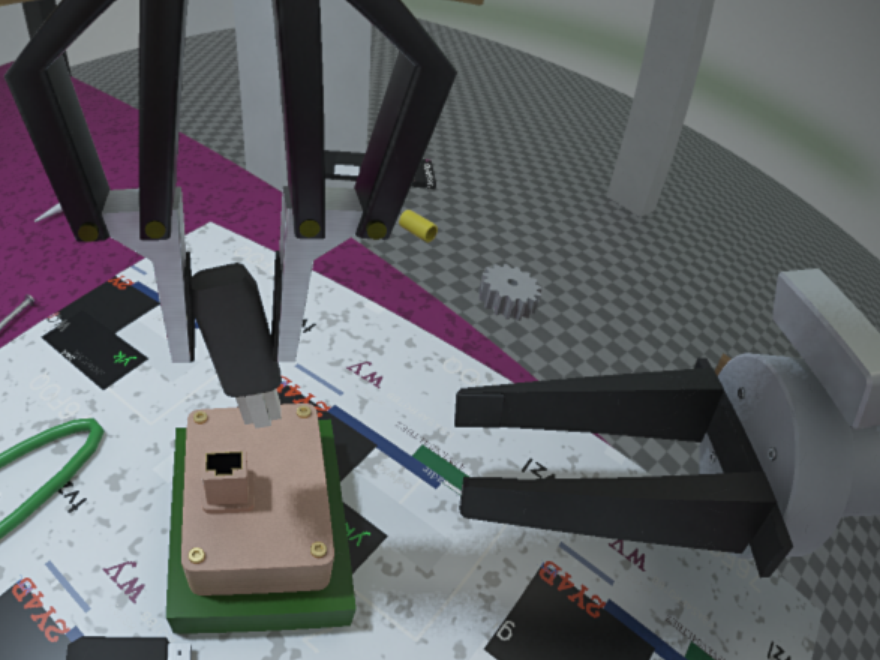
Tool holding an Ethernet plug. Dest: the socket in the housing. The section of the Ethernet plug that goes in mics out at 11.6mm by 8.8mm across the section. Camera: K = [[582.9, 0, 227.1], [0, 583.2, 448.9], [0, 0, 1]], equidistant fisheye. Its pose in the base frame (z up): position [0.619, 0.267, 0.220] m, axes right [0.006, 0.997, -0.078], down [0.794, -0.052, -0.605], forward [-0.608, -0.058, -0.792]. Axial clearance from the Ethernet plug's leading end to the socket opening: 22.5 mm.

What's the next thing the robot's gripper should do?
Tilt the Ethernet plug's rear end 10° right, pivoting on its lower end. Move the Ethernet plug 14.1 mm left. Then slide it straight in.
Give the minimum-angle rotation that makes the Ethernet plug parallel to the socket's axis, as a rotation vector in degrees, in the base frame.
[-10, 1, 0]
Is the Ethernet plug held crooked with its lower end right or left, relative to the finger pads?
Right
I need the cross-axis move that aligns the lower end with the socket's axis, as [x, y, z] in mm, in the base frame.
[0.8, -14.1, 0.0]
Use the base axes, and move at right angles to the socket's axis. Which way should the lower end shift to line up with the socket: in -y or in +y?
-y
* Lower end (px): x=262, y=414
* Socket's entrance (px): x=223, y=461
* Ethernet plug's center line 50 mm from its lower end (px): x=222, y=288
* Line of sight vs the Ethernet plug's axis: 42°
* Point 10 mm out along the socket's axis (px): x=221, y=443
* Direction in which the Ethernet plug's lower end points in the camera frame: [0.25, 0.60, 0.76]
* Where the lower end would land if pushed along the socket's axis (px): x=264, y=457
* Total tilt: 10°
